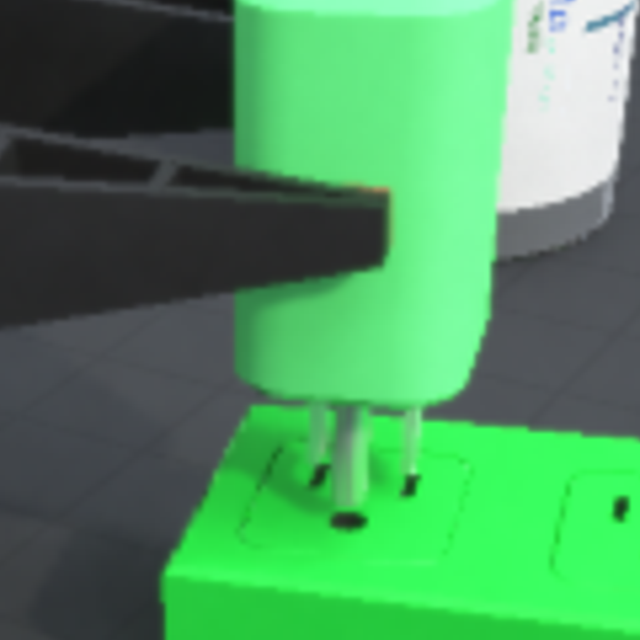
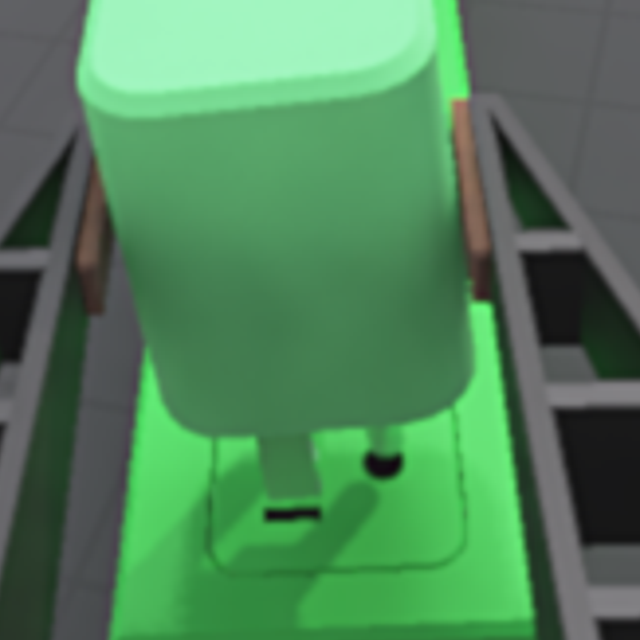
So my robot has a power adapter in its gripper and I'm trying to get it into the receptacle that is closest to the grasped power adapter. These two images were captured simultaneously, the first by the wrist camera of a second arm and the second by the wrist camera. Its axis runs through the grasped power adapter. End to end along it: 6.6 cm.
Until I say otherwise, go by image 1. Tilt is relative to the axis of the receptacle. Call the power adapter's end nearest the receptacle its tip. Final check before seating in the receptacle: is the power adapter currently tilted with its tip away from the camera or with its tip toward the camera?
It is tilted with its tip 2° toward the camera.
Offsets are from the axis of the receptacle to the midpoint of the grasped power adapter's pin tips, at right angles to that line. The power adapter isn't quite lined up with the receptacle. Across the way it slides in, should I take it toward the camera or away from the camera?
away
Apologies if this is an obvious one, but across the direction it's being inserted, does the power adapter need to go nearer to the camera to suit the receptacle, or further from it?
further
